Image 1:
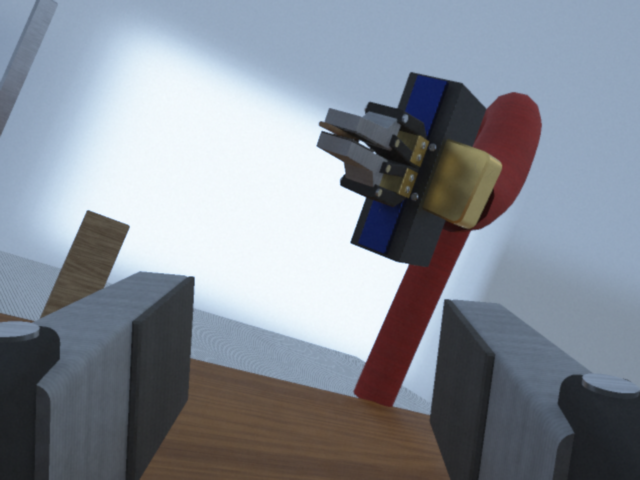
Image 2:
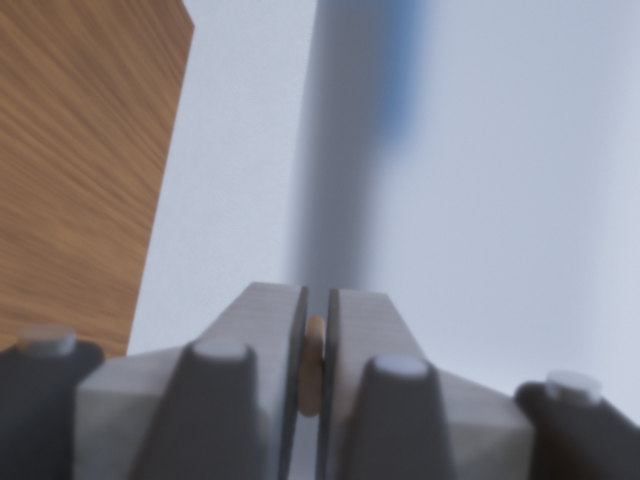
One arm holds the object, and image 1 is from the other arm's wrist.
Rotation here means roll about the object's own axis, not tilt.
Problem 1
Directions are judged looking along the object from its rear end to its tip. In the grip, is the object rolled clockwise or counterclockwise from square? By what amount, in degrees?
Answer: Counterclockwise, 4°
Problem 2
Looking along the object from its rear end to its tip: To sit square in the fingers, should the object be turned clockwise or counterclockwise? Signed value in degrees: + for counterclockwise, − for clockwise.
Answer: -4
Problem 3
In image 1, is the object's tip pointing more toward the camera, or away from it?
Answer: Toward
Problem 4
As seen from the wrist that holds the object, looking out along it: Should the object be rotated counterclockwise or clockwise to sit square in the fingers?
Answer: Clockwise
